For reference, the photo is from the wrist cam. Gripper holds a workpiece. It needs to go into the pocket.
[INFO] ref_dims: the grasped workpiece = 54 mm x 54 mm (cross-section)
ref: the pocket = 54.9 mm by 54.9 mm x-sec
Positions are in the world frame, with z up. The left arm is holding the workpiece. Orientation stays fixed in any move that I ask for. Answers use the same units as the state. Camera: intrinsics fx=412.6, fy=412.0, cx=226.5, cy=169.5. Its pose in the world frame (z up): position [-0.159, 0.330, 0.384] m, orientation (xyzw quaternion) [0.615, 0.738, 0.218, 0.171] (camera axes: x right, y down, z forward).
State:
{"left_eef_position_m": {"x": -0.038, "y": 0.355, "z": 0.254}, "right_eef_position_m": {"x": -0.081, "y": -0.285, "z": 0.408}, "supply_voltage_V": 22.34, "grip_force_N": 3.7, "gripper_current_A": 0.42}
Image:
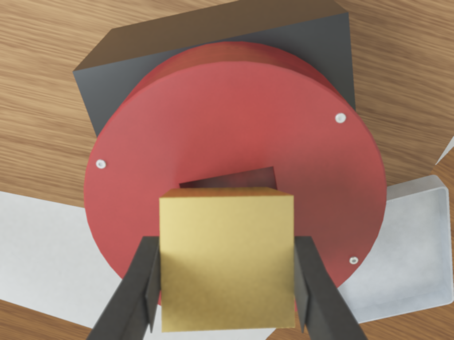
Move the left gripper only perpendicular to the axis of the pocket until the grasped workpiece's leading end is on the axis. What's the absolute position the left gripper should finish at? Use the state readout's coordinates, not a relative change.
{"x": -0.044, "y": 0.363, "z": 0.254}

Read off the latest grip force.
3.7 N

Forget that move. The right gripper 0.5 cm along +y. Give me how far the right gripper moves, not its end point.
{"x": 0.000, "y": 0.005, "z": 0.000}
